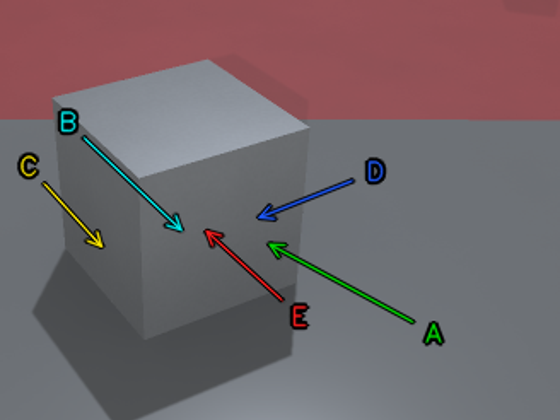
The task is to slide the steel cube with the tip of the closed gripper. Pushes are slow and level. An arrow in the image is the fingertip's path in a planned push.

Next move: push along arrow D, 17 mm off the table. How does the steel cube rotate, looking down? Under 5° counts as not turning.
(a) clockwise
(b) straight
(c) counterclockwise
a
